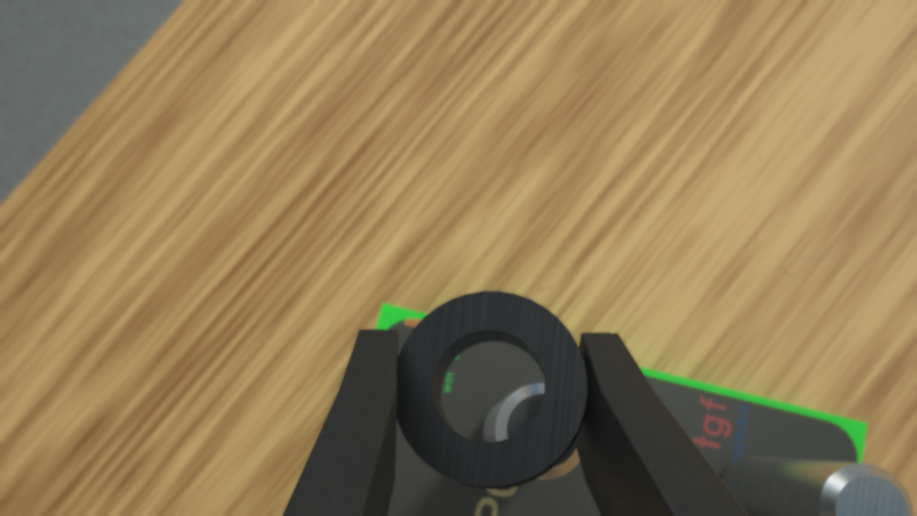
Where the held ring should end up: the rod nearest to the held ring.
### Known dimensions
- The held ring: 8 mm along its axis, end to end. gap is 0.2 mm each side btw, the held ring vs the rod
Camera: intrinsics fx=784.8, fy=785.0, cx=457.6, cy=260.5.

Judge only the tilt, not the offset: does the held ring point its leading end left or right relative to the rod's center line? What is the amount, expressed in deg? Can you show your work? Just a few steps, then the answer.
Leading end at (493, 393)
10 mm back along its center line: (486, 382)
If it were straight, that would be at (496, 389)
The difference has a component of 10.0 px left
At about 6.55 px/mm, that's 10.0 / 6.55 = 1.5 mm
Its back end leans asin(1.5 / 10) = 9° that way, so its leading end points right
=> right, 9 degrees

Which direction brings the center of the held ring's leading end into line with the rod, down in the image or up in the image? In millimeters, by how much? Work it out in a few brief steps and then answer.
Leading end at (493, 393), rod at (543, 430)
Gap along the axis ≈ 12.5 mm
Pushed straight on, it lands at (489, 397)
Its miss has a component of 33.7 px up in the image
Scale that way ≈ 5.68 px/mm
Offset = 33.7 / 5.68 = 5.9 mm
=> down, 5.9 mm

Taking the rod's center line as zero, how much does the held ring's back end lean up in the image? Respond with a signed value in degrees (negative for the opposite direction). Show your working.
Leading end at (493, 393)
10 mm back along its center line: (486, 382)
If it were straight, that would be at (496, 389)
The difference has a component of 7.6 px up in the image
At about 6.63 px/mm, that's 7.6 / 6.63 = 1.1 mm
Its back end leans asin(1.1 / 10) = 6° that way, so its leading end points down in the image
=> 6

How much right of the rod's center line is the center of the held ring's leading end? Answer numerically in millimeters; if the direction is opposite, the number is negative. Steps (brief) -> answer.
Leading end at (493, 393), rod at (543, 430)
Gap along the axis ≈ 12.5 mm
Pushed straight on, it lands at (489, 397)
Its miss has a component of 53.3 px left
Scale that way ≈ 5.57 px/mm
Offset = 53.3 / 5.57 = 9.6 mm
=> -9.6
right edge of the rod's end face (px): (579, 430)
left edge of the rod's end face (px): (506, 430)
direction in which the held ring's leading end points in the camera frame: [0.14, 0.33, 0.93]
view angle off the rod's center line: 7 degrees
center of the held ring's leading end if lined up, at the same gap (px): (552, 430)
